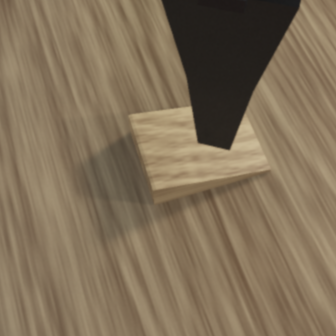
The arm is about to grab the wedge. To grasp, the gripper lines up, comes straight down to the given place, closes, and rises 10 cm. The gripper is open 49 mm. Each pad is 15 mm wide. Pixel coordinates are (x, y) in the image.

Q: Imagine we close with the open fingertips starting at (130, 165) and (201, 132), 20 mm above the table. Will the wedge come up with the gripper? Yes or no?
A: No
